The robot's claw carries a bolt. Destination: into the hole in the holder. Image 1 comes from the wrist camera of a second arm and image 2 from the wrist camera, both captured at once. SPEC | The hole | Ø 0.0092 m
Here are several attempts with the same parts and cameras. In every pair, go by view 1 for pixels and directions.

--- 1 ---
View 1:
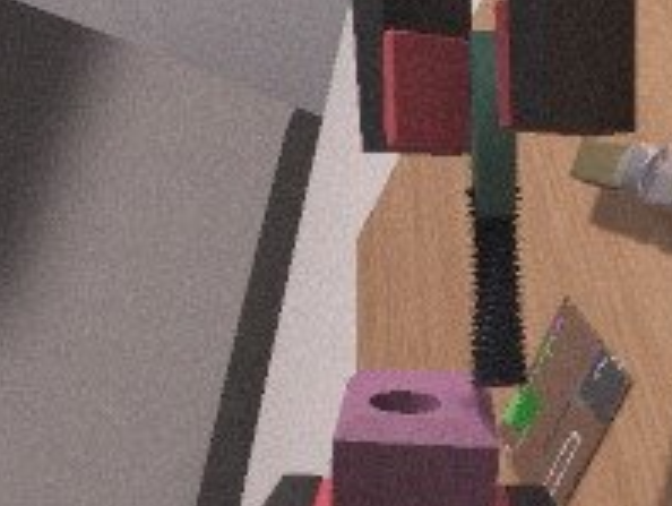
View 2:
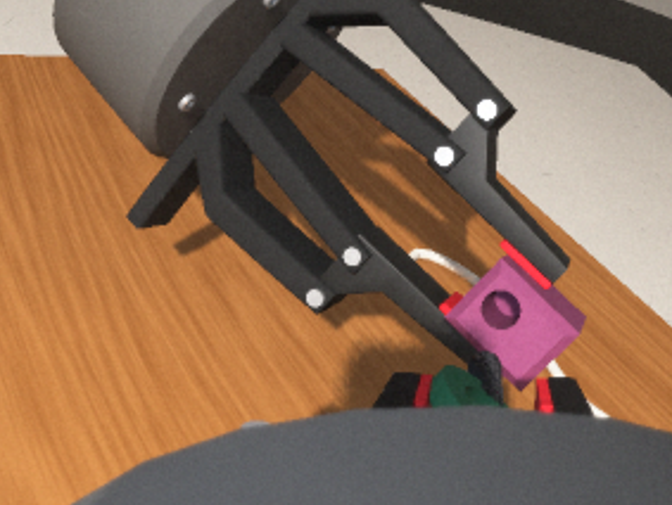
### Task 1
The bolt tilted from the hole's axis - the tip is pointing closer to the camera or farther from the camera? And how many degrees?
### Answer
closer, 10°

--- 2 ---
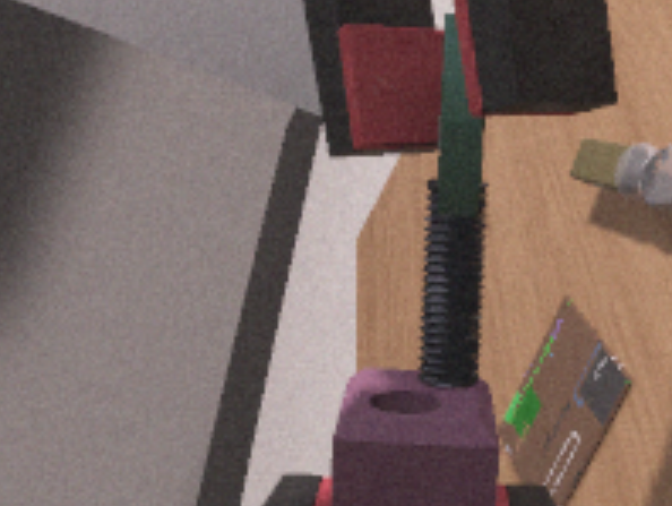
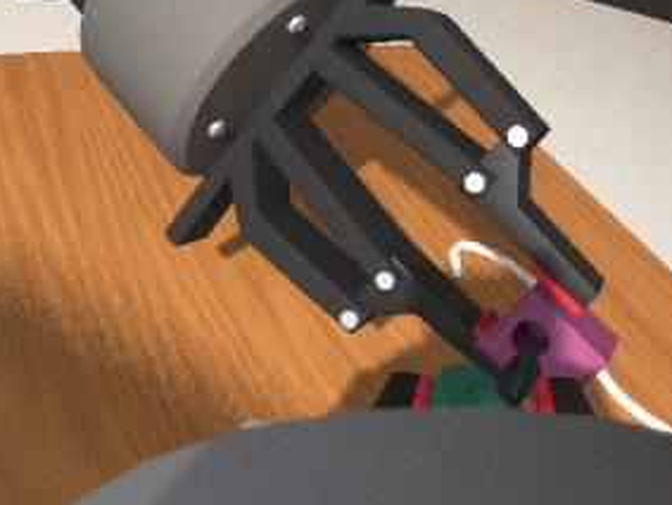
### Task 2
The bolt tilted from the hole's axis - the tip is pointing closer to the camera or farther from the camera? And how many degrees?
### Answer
0°

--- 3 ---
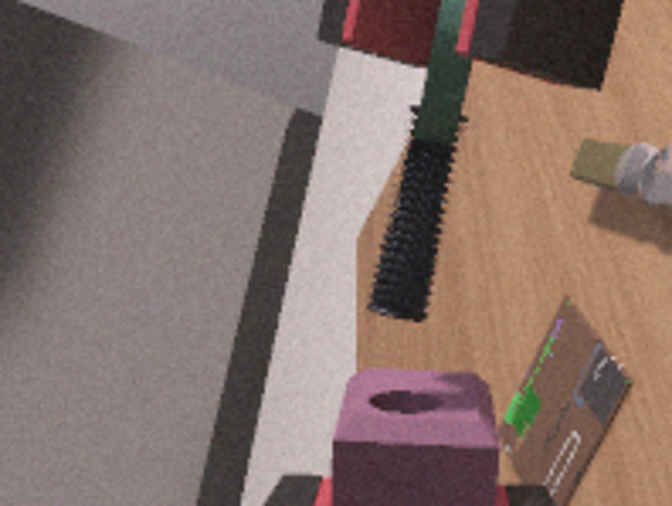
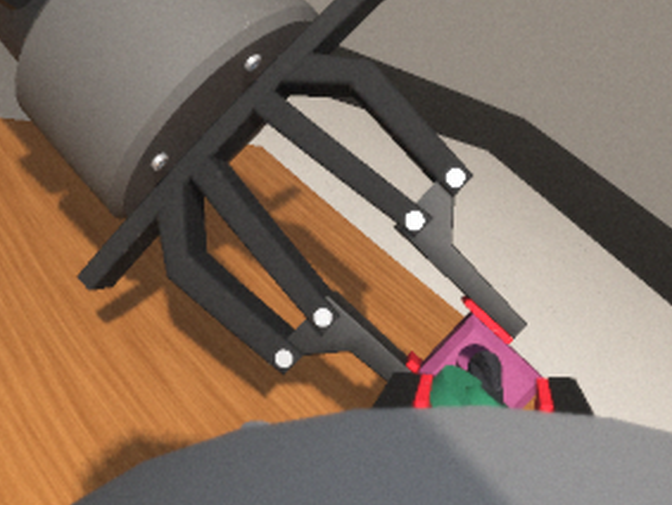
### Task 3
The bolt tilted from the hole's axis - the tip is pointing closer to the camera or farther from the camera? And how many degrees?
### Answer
closer, 5°

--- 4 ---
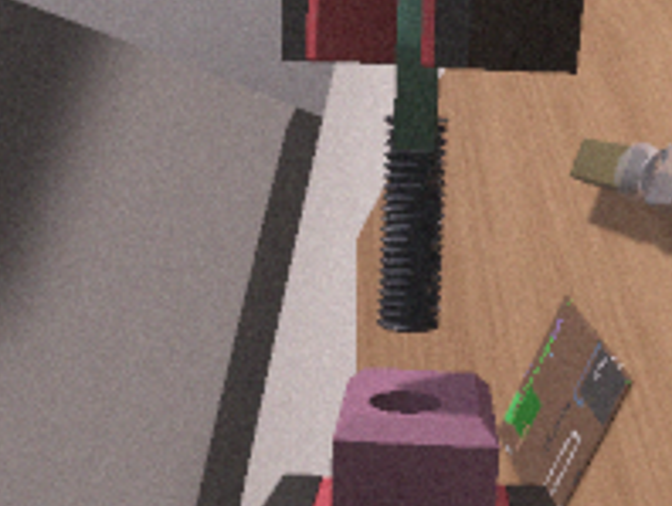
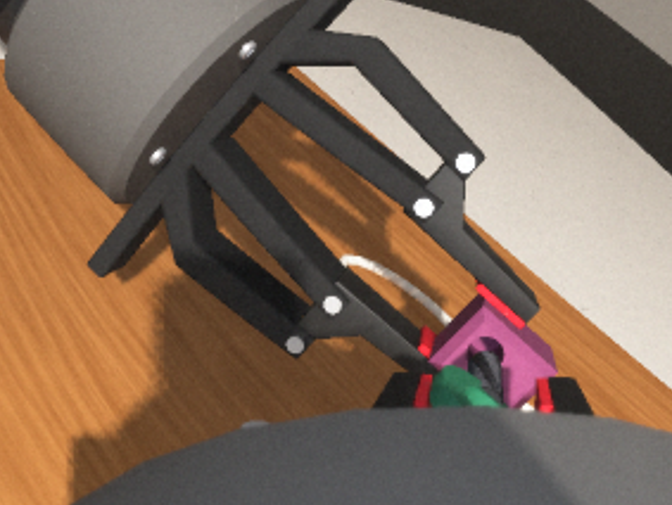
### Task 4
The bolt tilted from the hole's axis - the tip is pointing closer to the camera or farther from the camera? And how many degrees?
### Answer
0°
